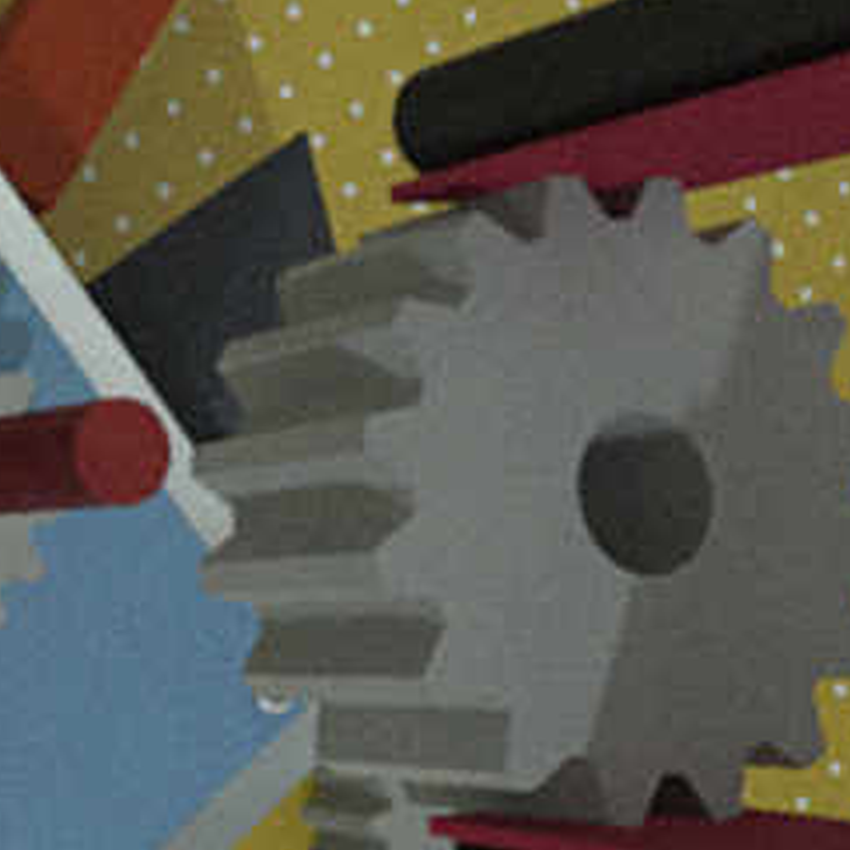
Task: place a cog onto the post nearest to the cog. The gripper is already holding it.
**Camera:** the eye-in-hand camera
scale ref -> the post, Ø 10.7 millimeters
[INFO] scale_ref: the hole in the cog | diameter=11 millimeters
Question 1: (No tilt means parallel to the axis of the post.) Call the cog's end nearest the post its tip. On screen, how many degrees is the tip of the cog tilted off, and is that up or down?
2°, down

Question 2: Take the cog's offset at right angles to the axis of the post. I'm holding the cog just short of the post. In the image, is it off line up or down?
down

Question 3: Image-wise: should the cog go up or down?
Up

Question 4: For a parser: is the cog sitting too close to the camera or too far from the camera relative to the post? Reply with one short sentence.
It is too close to the camera.

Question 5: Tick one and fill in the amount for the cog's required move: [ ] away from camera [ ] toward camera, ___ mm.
Away from camera, 1.2 mm
